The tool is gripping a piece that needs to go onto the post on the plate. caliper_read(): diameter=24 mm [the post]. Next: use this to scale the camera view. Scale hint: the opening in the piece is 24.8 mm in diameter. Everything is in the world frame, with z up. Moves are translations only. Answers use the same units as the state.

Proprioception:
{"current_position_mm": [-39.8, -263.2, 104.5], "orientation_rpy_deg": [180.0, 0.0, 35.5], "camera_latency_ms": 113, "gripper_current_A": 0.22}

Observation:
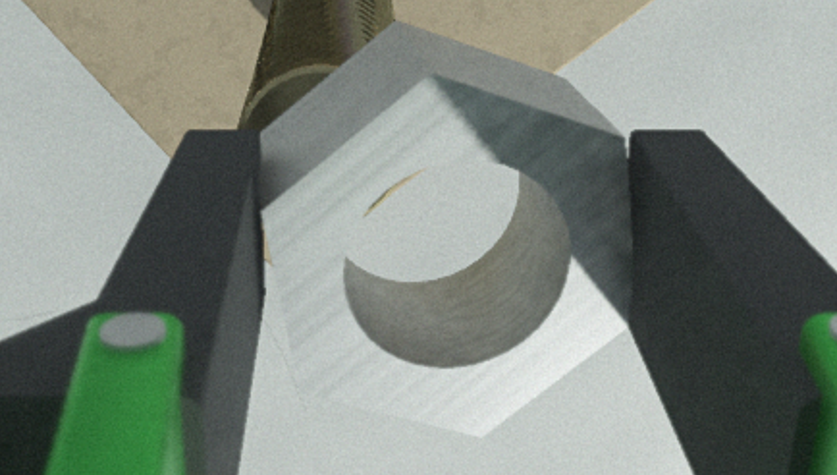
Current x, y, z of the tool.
[-39.8, -263.2, 104.5]
